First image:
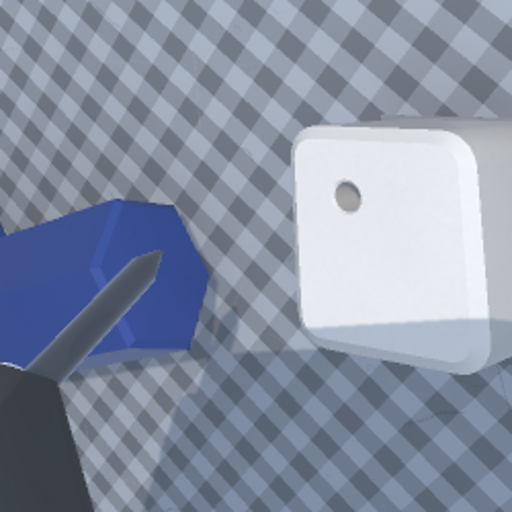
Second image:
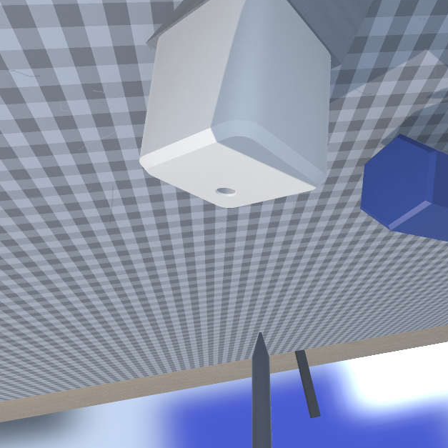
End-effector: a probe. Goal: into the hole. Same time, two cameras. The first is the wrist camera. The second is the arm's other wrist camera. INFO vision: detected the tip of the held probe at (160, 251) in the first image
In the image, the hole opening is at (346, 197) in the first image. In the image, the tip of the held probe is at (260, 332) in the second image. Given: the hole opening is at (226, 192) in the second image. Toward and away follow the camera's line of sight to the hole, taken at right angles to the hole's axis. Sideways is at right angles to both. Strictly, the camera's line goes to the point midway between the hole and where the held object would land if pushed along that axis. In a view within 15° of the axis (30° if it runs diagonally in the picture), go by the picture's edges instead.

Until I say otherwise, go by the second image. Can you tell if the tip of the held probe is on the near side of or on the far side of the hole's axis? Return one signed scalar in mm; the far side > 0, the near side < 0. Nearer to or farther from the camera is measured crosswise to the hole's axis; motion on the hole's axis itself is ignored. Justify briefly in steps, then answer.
The second image: tip at (260, 332), hole at (226, 192)
The first image: tip at (160, 251), hole at (346, 197)
Let g be the gap along the axis, d the offset away from the second image's camera, and s the offset to the right in the second image
s ≈ 9.9 mm
In the second image it looks 28.6 mm out along the axis: 0.93 g + 0.37 d - 0.02 s = 28.6
In the first image it looks 2.8 mm across the axis (down is positive): -0.81 d + 0.59 s = 2.8
Solving: g = 29.5 mm, d = 3.8 mm
Answer: 3.8
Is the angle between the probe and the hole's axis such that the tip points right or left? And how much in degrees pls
3 deg left
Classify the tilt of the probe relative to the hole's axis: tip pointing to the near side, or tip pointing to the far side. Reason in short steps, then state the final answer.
If it were straight, the probe would be seen about 88° from end-on
It's seen about 67° from end-on
Its rear end leans 88 - 67 = 21° to the near side, so its tip points to the far side
Answer: far side
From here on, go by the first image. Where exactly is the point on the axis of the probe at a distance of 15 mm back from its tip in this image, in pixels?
(107, 308)
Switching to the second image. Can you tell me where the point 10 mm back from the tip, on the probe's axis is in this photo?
(260, 379)
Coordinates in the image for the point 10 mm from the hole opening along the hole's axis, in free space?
(221, 235)
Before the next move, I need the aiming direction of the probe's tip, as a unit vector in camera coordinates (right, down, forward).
[0.00, -0.83, 0.56]
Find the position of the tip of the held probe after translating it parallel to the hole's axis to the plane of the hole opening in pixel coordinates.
(269, 202)
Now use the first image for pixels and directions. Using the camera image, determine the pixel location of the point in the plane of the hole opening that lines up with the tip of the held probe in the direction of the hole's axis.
(290, 227)
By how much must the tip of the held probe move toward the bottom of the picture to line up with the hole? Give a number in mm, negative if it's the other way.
-2.7
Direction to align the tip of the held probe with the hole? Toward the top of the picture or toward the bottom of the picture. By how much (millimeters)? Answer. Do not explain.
2.7 mm up
